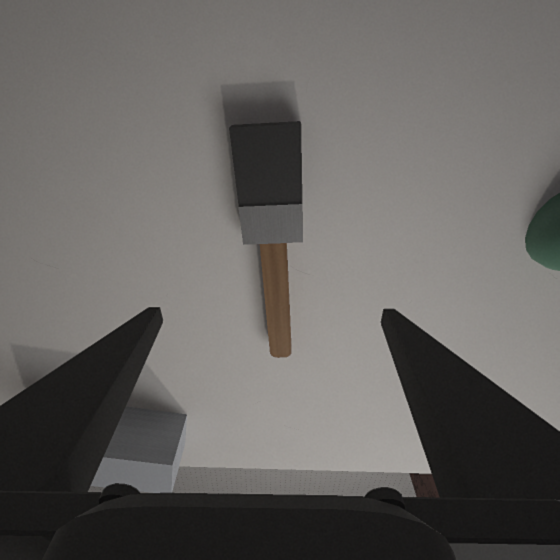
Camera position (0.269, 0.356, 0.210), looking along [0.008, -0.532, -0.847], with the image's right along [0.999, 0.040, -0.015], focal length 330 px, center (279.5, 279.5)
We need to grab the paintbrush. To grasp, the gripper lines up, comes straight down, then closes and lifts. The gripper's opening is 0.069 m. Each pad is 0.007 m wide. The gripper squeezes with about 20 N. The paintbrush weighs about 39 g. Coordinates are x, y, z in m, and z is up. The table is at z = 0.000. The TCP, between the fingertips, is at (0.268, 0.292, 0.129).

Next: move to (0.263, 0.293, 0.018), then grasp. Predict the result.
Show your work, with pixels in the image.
Open fingertips: (212, 197) and (328, 197)
Their height above the table: 0.018 m
Way in: clear.
Between the pads: nothing. They close 0.006 m short of it.
Answer: The fingers miss it, and close on air.

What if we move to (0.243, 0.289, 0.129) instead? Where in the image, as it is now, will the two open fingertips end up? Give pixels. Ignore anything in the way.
(87, 317) and (304, 318)

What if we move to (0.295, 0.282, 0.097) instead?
(256, 287) and (425, 288)

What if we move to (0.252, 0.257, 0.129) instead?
(132, 385) and (319, 387)

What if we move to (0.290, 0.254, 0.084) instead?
(248, 319) and (389, 320)

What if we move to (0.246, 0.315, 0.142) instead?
(39, 271) and (324, 272)

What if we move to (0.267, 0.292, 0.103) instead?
(182, 272) and (364, 273)

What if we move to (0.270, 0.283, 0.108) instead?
(187, 298) and (368, 299)

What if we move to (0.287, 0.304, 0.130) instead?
(220, 286) and (458, 287)
